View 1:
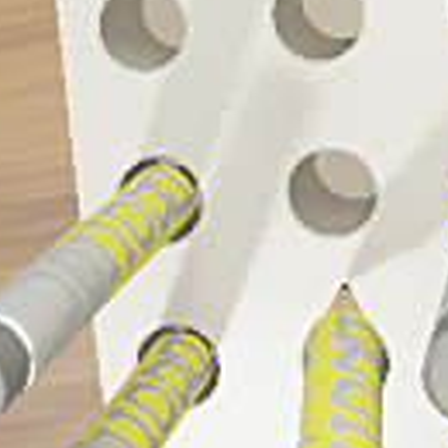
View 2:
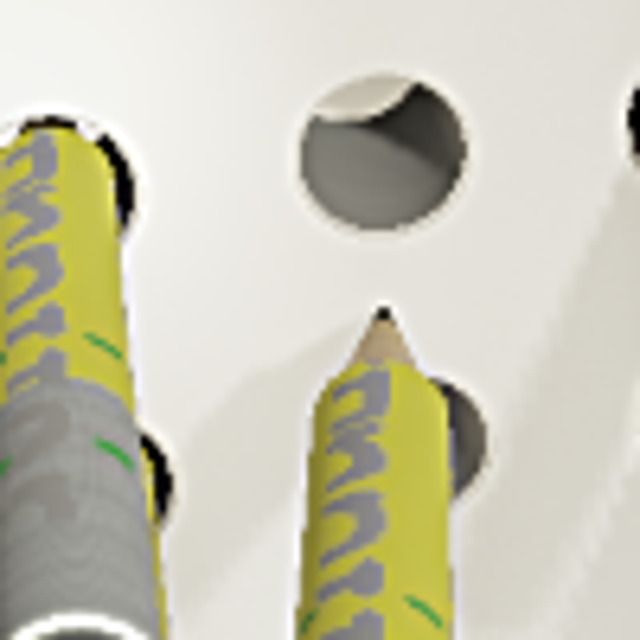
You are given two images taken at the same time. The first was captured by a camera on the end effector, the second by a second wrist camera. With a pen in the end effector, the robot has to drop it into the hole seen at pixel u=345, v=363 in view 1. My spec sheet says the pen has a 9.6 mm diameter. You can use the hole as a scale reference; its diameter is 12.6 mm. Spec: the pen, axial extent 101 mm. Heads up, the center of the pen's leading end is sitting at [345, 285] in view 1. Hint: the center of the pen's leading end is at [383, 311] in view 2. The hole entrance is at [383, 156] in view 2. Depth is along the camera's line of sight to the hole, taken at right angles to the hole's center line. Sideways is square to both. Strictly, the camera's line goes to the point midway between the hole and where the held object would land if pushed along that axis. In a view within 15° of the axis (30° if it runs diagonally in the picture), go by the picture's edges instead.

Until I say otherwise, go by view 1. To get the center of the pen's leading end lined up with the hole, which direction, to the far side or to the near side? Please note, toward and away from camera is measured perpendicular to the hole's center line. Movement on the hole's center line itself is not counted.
far side
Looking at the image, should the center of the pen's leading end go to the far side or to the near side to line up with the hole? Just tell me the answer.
far side
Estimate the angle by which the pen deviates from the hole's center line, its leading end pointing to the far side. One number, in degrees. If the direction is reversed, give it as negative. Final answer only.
-1
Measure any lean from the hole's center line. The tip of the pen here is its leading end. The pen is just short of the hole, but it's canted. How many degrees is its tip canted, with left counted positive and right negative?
+9°
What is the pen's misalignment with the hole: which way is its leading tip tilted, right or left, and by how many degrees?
Left, 9 degrees
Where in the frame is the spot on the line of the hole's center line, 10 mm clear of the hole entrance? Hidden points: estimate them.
[334, 387]
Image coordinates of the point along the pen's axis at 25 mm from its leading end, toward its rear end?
[343, 355]
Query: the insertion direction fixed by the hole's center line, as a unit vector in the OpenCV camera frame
[0.12, -0.30, 0.95]
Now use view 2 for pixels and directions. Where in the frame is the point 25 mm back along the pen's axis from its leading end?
[379, 445]
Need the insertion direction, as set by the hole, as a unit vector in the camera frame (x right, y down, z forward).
[-0.15, -0.43, 0.89]
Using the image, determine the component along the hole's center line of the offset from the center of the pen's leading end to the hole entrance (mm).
1.4
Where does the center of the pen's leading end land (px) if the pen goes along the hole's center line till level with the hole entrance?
[381, 303]
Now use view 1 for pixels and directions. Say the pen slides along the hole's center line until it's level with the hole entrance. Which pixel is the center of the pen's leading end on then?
[346, 282]
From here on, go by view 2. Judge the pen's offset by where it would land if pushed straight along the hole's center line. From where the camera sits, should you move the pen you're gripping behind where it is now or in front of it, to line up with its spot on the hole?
In front
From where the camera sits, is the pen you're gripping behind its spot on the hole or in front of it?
Behind
